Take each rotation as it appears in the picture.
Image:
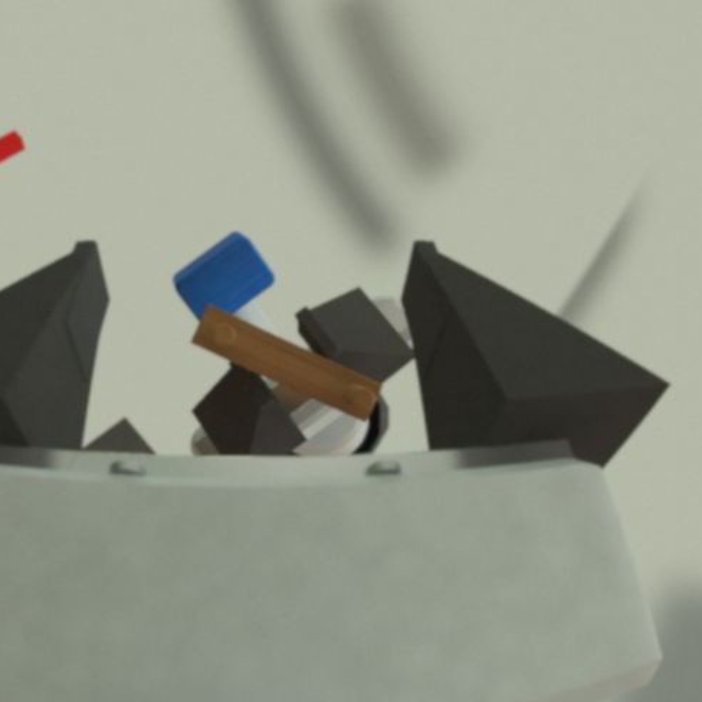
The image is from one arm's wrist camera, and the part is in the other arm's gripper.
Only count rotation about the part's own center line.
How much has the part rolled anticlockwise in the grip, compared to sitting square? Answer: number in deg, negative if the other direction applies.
28.5
